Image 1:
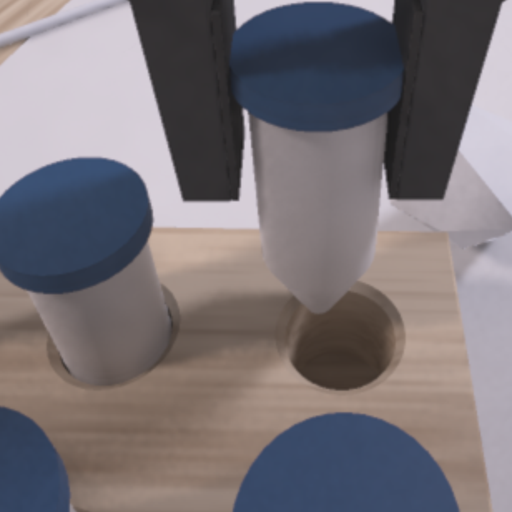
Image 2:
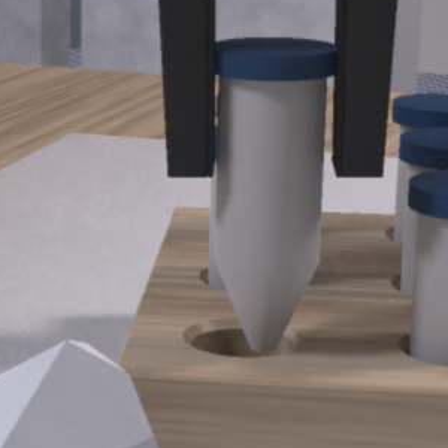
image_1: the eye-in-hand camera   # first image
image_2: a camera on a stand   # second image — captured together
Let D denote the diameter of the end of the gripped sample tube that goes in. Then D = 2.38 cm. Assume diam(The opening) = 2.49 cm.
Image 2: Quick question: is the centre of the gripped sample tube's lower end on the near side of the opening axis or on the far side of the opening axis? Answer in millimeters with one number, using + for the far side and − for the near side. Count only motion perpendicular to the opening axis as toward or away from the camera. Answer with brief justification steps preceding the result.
Image 2: leading end at (263, 347), opening at (243, 337)
Image 1: leading end at (318, 302), opening at (340, 332)
Let g be the gap along the axis, d the offset away from image 2's camera, and s the offset to the right in image 2
s ≈ 4.7 mm
In image 2 it looks -2.3 mm out along the axis: 0.95 g + 0.32 d = -2.3
In image 1 it looks 6.4 mm out along the axis: 0.52 g - 0.85 d - 0.06 s = 6.4
Solving: g = 0.2 mm, d = -7.7 mm
Final answer: -7.7
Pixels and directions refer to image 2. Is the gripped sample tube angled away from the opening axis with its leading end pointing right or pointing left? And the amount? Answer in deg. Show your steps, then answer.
Leading end at (263, 347)
50 mm back along its center line: (270, 136)
If it were straight, that would be at (270, 136)
The difference has a component of 0.0 px right
At about 4.51 px/mm, that's 0.0 / 4.51 = 0.0 mm
Its top leans asin(0.0 / 50) = 0° that way
Final answer: 0°
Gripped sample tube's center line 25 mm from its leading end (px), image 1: (318, 232)
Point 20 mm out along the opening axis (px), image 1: (342, 278)
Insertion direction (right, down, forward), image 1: [0.00, 0.75, 0.66]
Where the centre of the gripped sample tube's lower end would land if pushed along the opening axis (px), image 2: (263, 348)
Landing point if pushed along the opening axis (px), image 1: (318, 302)
